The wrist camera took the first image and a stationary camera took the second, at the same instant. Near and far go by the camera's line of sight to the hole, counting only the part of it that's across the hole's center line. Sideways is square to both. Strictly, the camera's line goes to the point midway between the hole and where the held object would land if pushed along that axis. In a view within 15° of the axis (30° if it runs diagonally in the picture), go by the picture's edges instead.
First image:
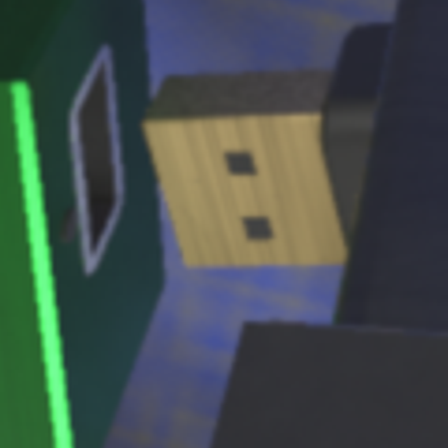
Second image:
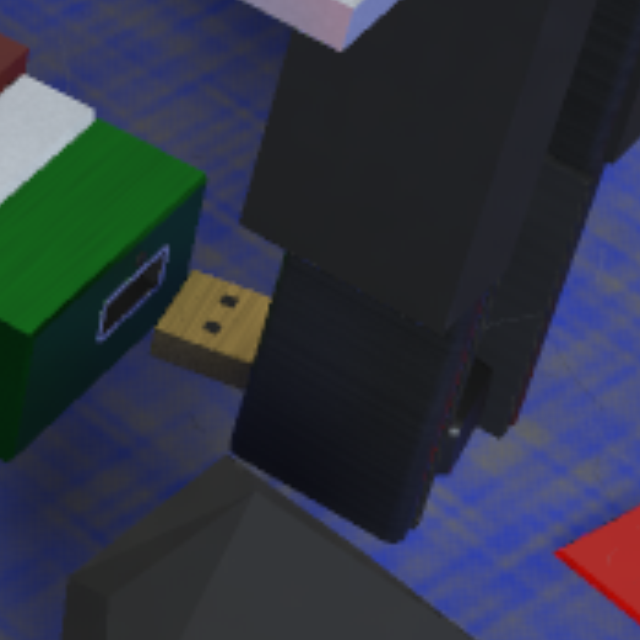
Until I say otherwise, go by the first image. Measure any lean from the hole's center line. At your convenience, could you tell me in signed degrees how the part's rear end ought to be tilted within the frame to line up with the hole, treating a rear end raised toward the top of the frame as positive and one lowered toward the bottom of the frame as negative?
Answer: -7°
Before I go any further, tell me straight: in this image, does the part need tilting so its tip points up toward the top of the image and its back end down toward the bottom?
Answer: Yes
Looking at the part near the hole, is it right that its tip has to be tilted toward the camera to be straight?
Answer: Yes
